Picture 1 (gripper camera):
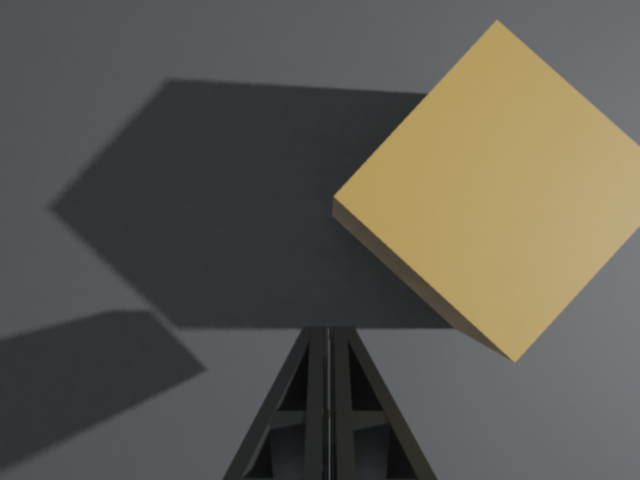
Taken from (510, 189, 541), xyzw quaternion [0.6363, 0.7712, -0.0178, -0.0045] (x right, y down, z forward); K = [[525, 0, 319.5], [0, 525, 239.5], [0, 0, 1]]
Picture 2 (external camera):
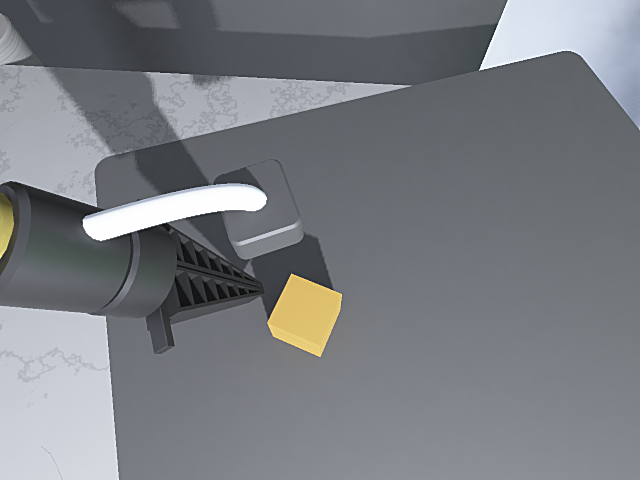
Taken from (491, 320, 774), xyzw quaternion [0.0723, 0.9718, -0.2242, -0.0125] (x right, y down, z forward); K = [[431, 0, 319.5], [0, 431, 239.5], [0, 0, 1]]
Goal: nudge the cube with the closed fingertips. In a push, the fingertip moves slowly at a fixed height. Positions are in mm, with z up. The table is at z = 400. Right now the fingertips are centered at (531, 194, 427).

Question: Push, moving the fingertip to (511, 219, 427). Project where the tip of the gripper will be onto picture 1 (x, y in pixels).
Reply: (462, 289)

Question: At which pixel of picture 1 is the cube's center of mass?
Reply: (472, 202)

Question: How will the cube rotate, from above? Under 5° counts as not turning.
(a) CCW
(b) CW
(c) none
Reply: a

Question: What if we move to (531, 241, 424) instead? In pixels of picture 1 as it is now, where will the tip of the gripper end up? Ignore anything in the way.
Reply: (541, 398)

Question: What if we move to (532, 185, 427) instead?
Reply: (288, 358)
